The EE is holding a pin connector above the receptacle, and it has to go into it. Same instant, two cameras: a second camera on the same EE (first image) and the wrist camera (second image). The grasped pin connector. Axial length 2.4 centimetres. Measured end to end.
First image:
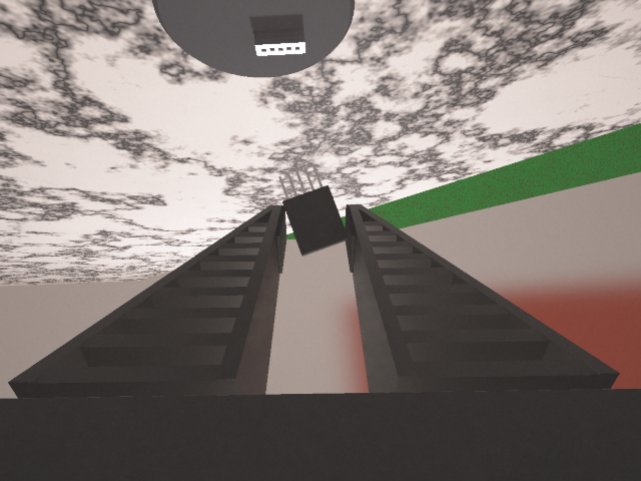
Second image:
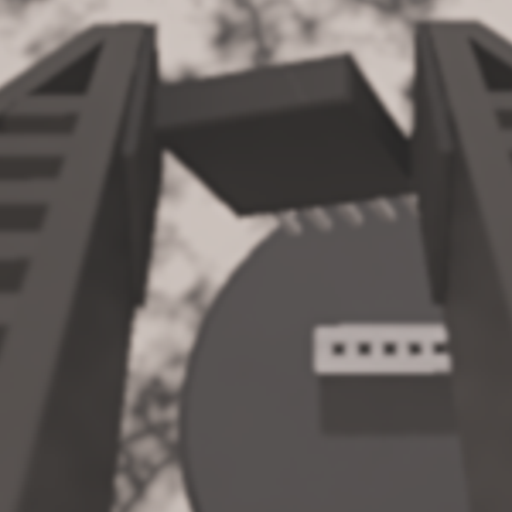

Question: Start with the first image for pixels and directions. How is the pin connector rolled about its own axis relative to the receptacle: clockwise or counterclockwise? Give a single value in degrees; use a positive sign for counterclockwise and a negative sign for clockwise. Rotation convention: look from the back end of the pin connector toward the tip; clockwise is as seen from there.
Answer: 1
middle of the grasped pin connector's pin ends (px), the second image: (357, 221)
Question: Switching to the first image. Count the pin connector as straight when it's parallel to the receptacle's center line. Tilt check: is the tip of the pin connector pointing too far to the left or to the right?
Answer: left
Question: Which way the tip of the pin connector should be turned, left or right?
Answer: It should be turned to the right.
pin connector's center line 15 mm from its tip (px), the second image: (291, 144)
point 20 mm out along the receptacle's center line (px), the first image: (285, 110)
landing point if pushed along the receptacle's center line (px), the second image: (370, 359)
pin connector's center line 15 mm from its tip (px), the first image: (314, 219)
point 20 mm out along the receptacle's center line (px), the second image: (386, 286)
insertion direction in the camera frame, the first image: [-0.09, -0.99, 0.14]
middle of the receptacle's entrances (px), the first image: (280, 49)
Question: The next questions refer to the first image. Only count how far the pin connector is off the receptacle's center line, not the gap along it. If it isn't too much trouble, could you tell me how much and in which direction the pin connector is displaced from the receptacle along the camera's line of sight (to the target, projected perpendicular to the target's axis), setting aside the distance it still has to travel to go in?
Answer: 1.1 mm toward the camera
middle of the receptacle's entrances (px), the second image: (389, 348)
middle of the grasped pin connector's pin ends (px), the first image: (296, 170)
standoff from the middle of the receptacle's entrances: 39.1 mm
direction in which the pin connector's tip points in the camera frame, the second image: [0.33, 0.38, 0.87]
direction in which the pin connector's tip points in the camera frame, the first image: [-0.35, -0.93, 0.12]
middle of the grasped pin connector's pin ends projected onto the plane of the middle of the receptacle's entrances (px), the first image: (286, 46)
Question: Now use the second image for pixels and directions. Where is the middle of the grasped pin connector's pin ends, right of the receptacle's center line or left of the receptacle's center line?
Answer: left
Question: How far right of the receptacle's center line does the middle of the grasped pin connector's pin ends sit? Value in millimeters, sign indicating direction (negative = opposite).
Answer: -2.0
